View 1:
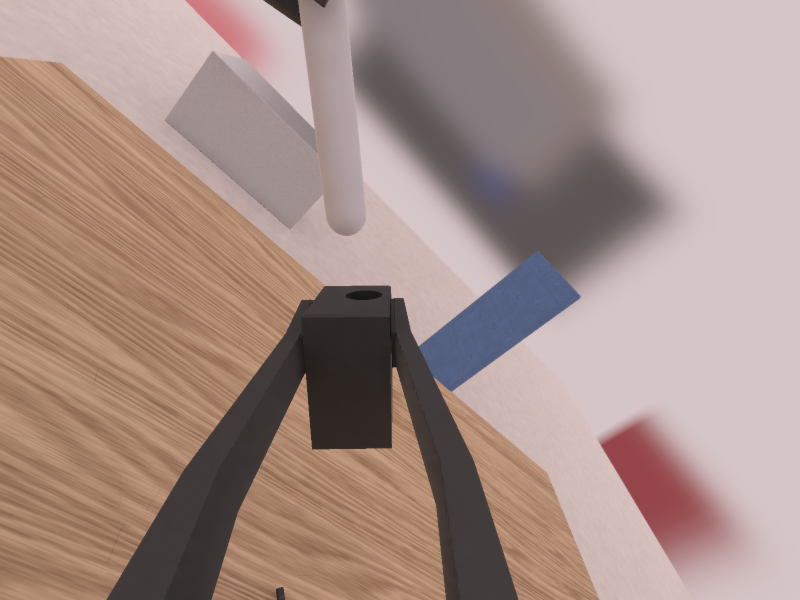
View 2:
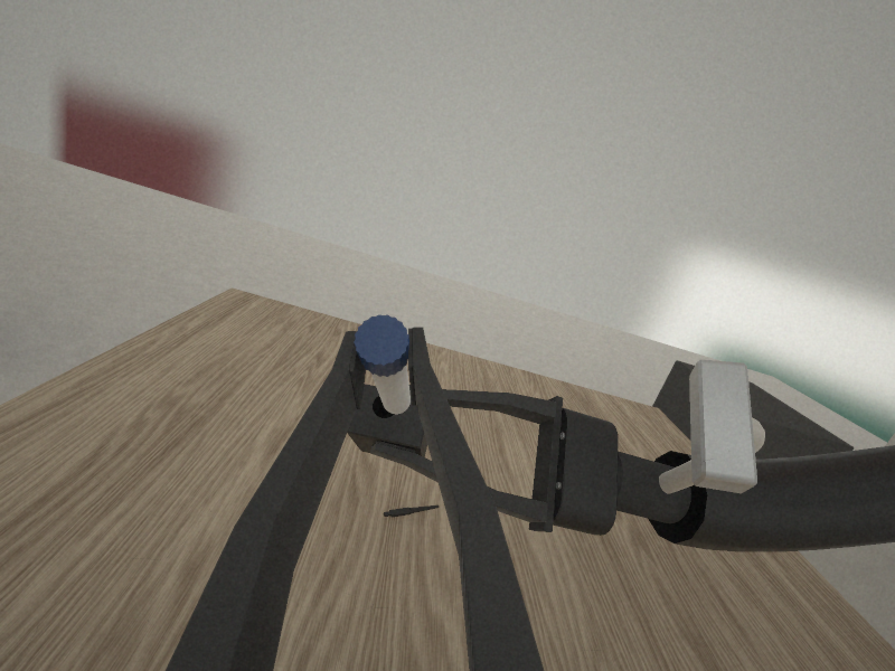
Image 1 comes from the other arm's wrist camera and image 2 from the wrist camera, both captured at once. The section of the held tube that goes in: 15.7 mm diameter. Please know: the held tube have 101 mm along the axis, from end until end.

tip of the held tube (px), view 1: (348, 235)
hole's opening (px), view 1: (364, 295)
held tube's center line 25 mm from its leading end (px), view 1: (341, 168)
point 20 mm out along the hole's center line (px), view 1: (362, 250)
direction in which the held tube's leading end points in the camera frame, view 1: [0.07, 0.95, 0.32]
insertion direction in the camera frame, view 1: [0.01, 0.96, 0.28]
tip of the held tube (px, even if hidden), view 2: (397, 403)
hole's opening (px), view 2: (385, 405)
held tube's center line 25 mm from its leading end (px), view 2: (394, 392)
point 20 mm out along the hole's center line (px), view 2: (381, 396)
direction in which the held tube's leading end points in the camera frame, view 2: [-0.05, 0.37, 0.93]
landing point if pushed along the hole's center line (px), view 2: (400, 416)
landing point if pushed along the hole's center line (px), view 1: (351, 302)

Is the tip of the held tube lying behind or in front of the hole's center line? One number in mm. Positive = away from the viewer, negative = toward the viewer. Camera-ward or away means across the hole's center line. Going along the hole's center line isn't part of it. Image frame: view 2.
-10

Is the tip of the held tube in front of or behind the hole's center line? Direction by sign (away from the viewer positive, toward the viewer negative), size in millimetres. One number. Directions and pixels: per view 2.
-10

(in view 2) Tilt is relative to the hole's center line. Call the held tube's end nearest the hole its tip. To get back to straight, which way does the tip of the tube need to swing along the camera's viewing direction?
Toward the camera

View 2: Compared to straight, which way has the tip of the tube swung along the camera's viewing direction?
Away from the camera

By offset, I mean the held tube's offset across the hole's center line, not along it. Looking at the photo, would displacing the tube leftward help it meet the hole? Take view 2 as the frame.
Yes

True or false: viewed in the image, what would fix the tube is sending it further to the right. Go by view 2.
False
